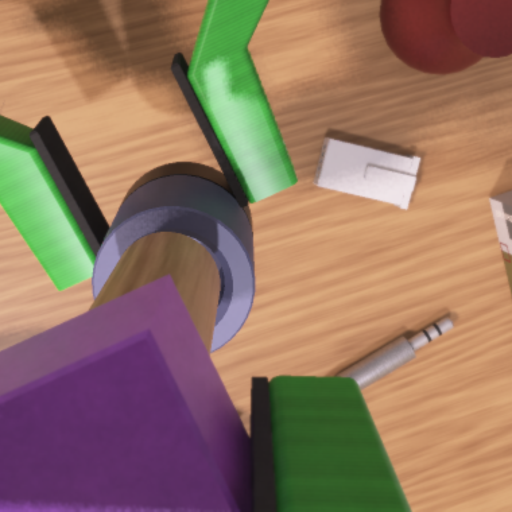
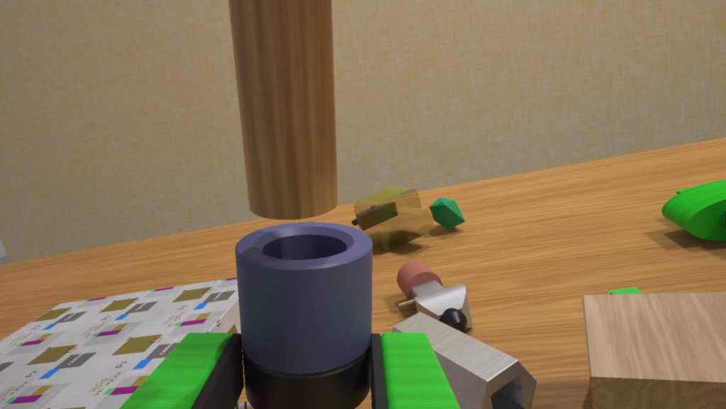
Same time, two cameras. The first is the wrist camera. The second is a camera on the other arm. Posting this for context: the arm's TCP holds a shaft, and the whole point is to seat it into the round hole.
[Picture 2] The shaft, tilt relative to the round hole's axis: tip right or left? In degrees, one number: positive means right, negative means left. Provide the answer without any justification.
2
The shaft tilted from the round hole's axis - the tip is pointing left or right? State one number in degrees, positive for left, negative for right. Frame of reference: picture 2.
-2
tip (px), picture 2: [294, 203]
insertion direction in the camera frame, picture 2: [0.00, 0.97, 0.26]
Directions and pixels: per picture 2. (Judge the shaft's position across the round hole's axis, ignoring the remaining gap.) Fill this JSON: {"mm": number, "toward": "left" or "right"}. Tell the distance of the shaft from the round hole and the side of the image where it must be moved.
{"mm": 1.8, "toward": "right"}
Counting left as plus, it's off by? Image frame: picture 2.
1.8 mm
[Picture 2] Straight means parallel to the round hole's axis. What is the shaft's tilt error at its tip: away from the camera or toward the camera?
The tip is off by 5° away from the camera.
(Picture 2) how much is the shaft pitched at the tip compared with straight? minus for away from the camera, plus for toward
-5°
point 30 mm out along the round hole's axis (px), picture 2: [299, 83]
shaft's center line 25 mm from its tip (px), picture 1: [145, 342]
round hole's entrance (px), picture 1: [173, 285]
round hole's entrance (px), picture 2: [304, 241]
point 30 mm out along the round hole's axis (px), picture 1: [155, 371]
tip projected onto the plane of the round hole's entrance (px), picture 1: [171, 264]
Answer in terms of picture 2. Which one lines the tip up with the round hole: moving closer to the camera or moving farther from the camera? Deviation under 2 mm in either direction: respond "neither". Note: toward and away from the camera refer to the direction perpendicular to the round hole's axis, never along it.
farther
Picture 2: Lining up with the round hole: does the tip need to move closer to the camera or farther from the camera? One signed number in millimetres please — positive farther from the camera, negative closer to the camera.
3.2
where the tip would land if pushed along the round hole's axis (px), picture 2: [295, 247]
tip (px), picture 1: [166, 284]
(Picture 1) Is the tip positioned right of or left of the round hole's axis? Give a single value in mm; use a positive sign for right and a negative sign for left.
-1.0
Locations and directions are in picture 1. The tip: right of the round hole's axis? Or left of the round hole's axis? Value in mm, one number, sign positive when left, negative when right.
1.0
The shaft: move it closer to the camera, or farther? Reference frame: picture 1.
Farther
